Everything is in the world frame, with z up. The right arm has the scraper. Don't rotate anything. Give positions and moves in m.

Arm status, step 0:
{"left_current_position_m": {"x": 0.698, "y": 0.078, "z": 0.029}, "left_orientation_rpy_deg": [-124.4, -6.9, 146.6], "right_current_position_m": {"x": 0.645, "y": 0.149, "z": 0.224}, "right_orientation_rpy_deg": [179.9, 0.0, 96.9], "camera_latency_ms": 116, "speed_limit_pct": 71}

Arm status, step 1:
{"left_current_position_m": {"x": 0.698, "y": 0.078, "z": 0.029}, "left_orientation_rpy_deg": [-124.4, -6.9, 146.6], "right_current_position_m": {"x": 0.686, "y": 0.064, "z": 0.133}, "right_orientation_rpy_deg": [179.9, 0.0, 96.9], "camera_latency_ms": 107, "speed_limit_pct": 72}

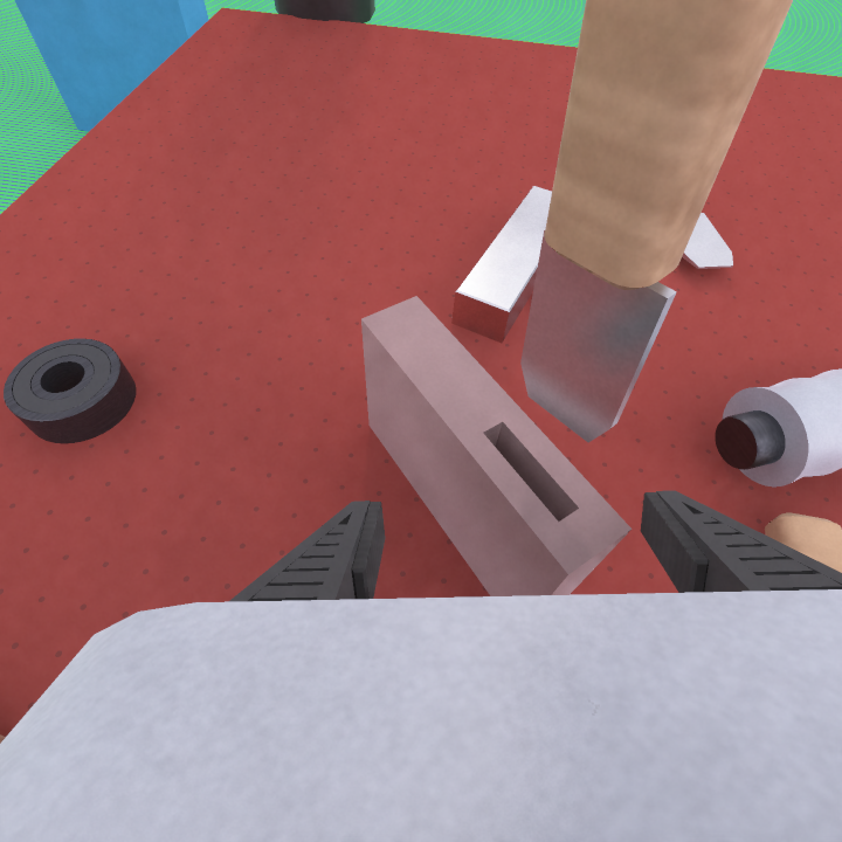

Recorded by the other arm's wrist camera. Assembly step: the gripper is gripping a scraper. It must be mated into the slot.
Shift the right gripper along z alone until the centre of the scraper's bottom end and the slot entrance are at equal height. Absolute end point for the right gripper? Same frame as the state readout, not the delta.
{"x": 0.686, "y": 0.064, "z": 0.121}
